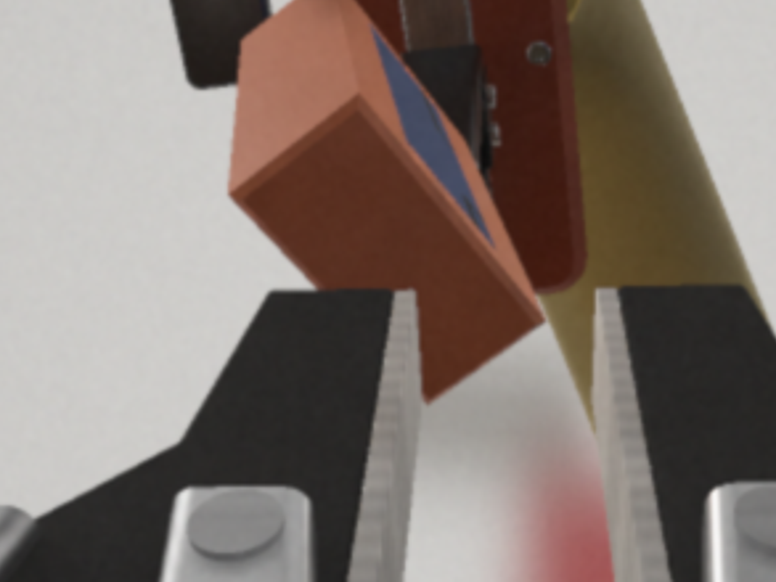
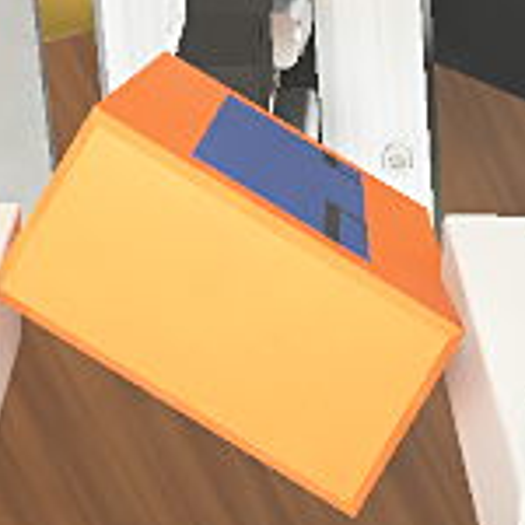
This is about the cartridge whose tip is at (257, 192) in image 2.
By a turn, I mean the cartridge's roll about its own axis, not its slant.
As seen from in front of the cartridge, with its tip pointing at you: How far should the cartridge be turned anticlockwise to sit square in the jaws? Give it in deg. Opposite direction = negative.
-29.3

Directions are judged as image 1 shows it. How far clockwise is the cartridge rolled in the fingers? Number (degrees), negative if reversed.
-29.3
